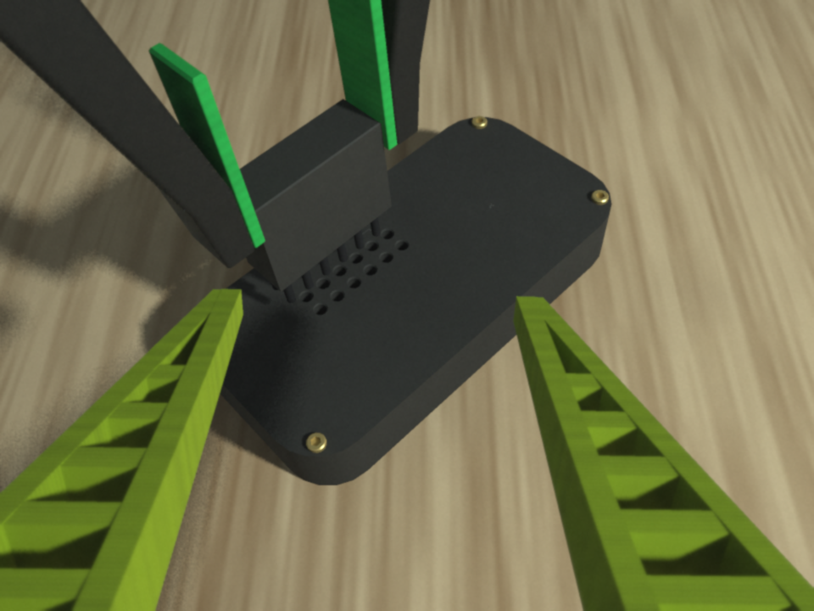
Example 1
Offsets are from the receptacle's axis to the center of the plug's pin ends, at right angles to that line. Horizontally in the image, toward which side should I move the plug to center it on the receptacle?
The right.
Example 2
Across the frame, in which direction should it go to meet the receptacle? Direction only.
right
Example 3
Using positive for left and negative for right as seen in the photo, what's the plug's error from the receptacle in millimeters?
+5.5 mm
